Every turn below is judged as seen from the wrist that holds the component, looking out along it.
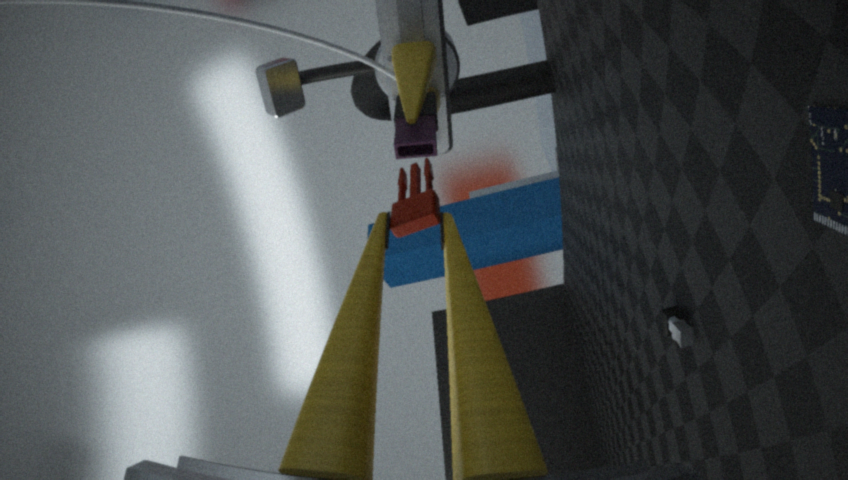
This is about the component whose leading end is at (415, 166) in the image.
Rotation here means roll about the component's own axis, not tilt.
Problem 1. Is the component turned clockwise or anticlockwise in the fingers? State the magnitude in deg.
Anticlockwise, 27°
